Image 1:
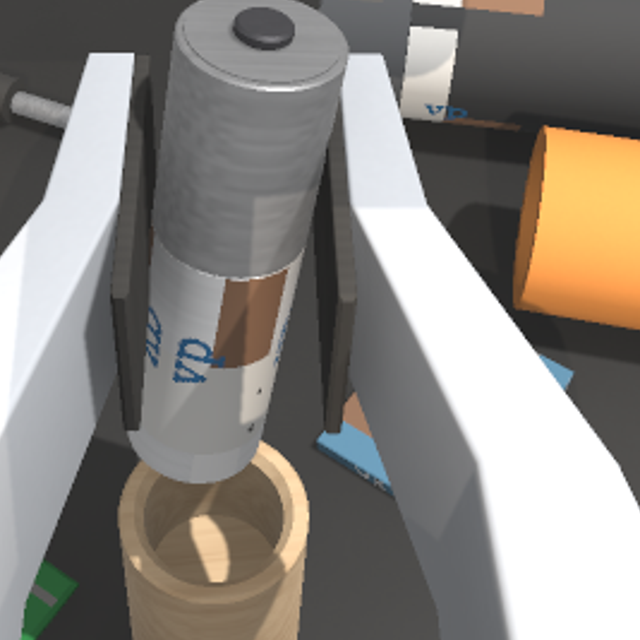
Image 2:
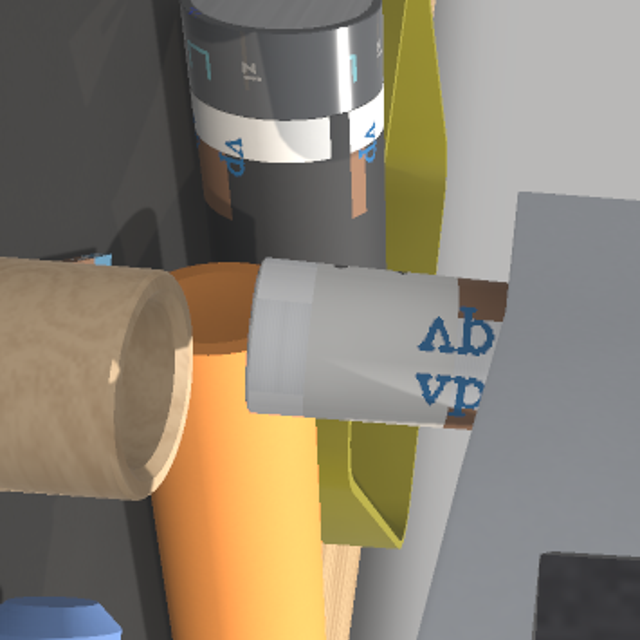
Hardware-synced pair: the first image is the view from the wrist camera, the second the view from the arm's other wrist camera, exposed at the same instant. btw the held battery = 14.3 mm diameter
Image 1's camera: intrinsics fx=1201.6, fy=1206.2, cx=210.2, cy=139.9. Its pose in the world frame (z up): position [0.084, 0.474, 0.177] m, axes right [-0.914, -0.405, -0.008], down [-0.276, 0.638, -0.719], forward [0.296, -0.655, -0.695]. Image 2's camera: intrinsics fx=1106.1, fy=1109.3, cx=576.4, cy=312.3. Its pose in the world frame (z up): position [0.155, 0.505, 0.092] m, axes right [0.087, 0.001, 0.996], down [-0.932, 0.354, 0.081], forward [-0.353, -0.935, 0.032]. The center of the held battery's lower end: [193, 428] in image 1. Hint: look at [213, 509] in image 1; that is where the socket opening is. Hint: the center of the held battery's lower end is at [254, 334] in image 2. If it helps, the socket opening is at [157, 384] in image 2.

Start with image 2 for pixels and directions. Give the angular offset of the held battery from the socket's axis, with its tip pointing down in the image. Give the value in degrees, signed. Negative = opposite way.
0

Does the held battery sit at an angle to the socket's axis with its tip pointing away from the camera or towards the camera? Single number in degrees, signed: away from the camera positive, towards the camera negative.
-9

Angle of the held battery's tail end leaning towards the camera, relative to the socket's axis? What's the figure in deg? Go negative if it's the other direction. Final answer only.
-9

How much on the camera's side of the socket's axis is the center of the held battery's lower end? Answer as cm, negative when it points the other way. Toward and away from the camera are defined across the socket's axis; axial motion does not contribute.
-0.19

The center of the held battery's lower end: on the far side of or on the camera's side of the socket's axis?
far side
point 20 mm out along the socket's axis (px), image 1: [212, 404]
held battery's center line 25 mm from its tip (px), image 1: [223, 258]
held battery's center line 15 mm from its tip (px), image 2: [418, 349]
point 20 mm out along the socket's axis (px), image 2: [380, 402]
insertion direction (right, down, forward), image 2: [-1.00, -0.08, -0.03]
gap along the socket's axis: 0.77 cm
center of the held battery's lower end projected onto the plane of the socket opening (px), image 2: [170, 327]
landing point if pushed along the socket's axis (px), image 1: [195, 467]
